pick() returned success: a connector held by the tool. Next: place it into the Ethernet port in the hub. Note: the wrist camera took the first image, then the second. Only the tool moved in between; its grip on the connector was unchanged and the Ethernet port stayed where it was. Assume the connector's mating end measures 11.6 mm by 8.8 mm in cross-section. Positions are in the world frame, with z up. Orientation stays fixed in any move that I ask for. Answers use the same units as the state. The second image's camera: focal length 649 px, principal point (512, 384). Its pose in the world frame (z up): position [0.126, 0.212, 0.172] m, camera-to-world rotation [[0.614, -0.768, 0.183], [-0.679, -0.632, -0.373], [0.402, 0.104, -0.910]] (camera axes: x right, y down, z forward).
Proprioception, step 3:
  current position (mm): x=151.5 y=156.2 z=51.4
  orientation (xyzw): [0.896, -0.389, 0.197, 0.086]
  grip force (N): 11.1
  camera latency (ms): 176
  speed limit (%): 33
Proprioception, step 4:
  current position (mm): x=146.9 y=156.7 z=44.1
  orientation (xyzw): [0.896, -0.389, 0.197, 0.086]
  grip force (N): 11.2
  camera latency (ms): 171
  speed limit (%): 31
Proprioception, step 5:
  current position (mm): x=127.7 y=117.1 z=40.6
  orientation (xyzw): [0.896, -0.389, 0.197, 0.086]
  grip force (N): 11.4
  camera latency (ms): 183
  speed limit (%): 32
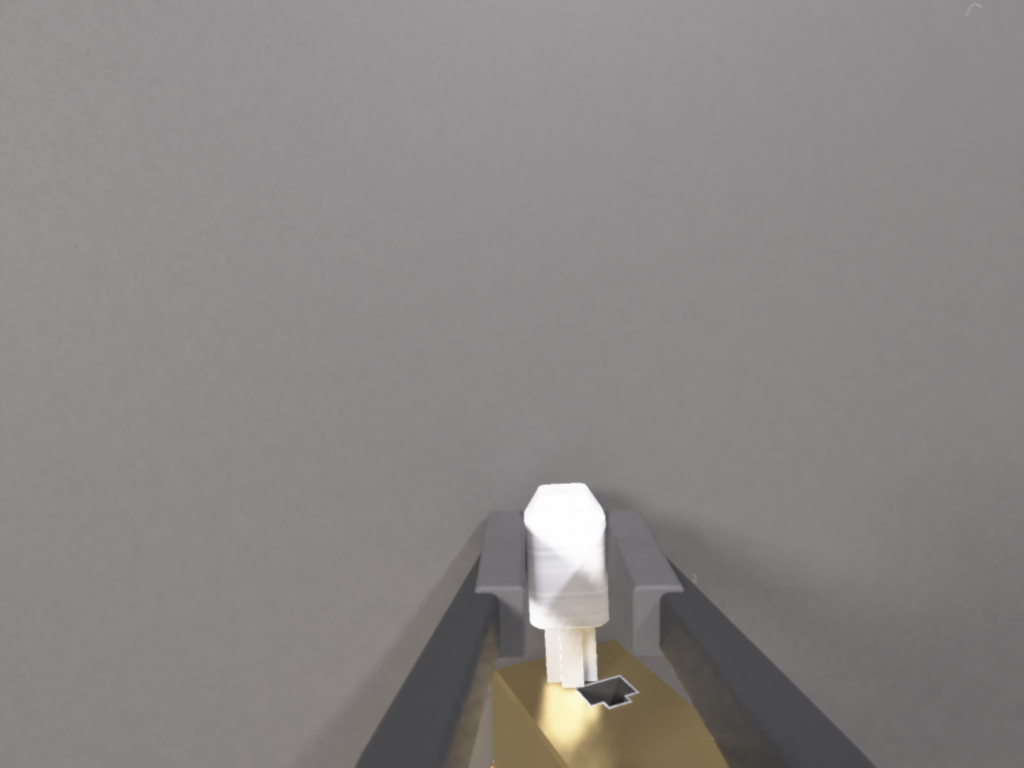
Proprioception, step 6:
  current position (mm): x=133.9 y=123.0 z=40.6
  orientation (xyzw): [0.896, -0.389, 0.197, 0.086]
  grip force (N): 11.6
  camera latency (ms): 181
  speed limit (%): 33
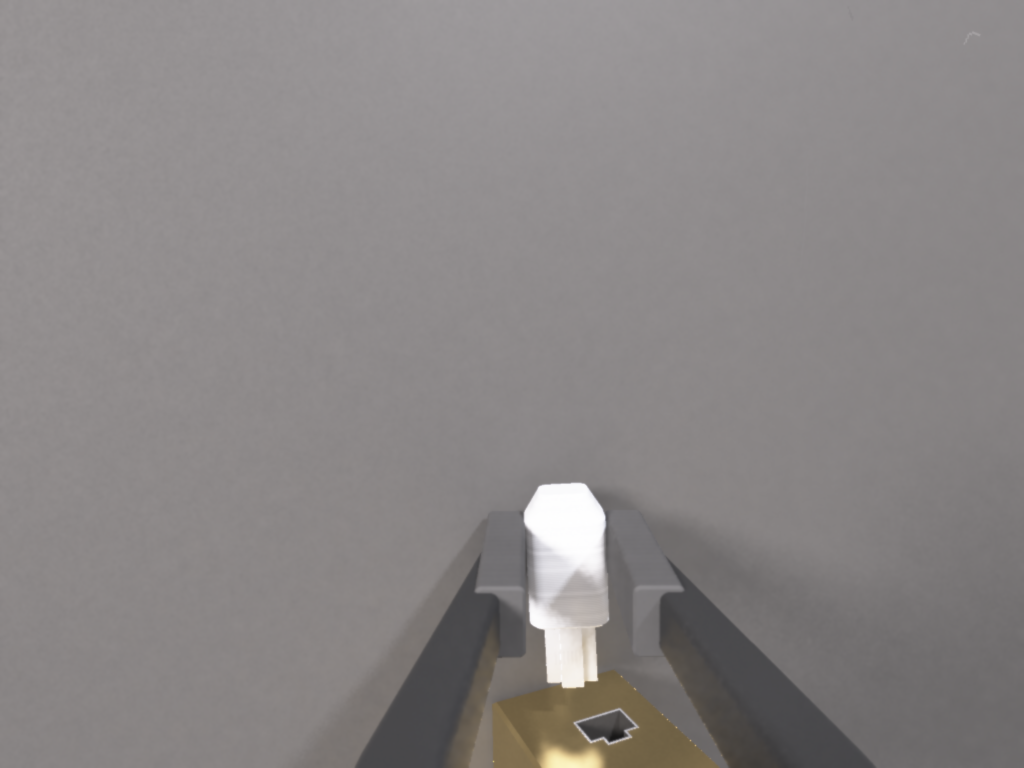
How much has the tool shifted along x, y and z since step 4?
x=-13.0 y=-33.7 z=-3.5
